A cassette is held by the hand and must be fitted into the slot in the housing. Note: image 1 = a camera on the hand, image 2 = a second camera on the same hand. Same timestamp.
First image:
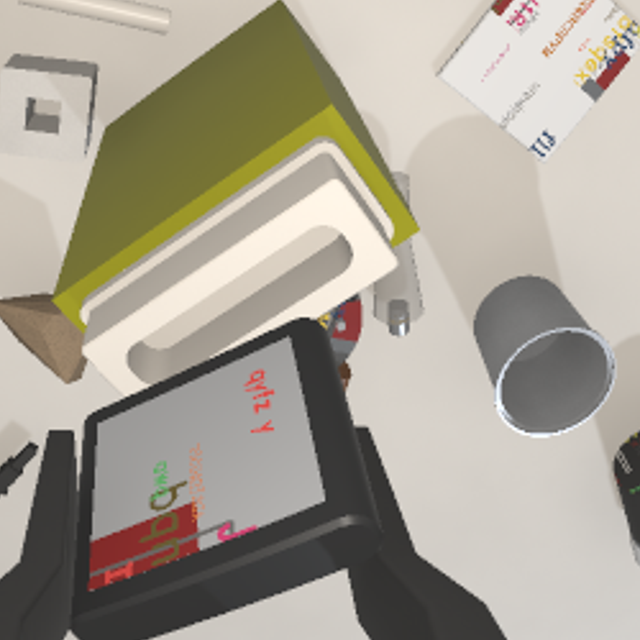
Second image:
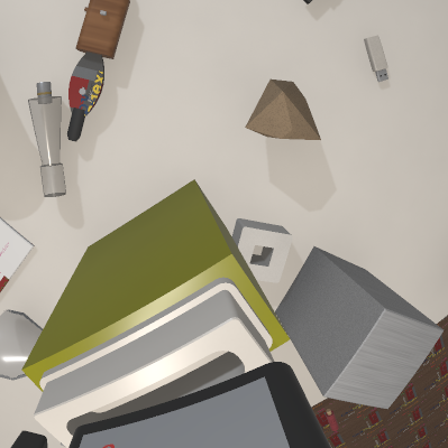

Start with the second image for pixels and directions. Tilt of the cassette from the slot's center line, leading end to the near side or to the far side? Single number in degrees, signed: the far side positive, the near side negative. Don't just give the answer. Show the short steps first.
If it were straight, the cassette would be seen about 45° from end-on
It's seen about 40° from end-on
Its rear end leans 45 - 40 = 5° to the near side, so its leading end points to the far side
=> 5

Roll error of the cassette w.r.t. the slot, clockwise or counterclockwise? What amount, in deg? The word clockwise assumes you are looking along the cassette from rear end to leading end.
8 degrees clockwise

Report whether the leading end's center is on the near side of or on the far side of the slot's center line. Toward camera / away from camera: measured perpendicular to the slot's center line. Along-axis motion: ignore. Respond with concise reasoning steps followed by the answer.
The second image: leading end at x=181, y=415, slot at x=150, y=405
The first image: leading end at x=203, y=384, slot at x=236, y=309
Let g be the gap along the axis, d the offset away from the second image's camera, and s the offset to the right in the second image
s ≈ 7.0 mm
In the second image it looks 2.2 mm out along the axis: 0.68 g + 0.73 d - 0.04 s = 2.2
In the first image it looks 13.9 mm out along the axis: 0.5 g - 0.86 d - 0.01 s = 13.9
Solving: g = 13.0 mm, d = -8.7 mm
=> Near side

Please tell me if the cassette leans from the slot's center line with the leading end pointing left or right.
Right

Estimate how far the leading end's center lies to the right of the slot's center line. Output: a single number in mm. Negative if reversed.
7.0

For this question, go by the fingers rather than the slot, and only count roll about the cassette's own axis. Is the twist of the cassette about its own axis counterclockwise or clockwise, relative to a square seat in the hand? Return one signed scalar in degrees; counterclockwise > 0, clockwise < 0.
31
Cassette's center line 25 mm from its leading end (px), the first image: x=211, y=477
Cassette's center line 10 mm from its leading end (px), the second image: x=181, y=445
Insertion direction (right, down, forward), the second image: [-0.05, -0.08, 1.00]
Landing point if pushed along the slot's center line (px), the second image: x=178, y=380
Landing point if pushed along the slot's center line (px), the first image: x=203, y=348

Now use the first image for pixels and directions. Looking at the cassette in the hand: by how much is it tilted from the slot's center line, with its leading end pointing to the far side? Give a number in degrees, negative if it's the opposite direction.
-4

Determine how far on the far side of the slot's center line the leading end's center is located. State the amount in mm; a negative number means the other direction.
8.8

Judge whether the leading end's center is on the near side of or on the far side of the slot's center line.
Far side

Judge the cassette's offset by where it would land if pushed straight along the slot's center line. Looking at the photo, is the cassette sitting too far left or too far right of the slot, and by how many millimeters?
Too far left, 6.8 mm

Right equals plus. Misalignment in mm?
-6.8 mm
